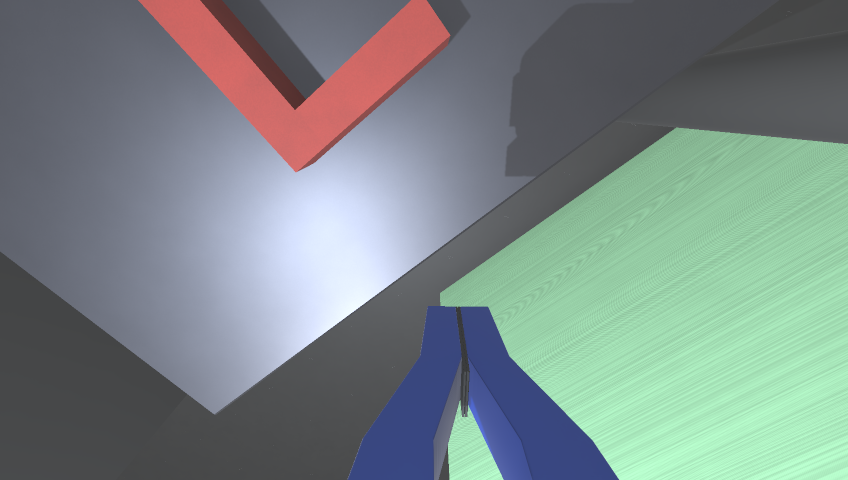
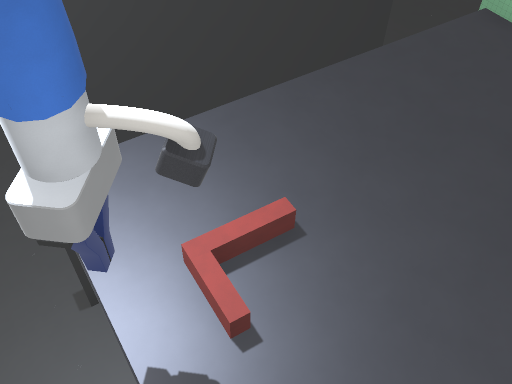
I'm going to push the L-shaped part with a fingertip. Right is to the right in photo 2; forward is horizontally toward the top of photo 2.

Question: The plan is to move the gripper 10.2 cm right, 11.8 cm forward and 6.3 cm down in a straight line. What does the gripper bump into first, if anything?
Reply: Nothing
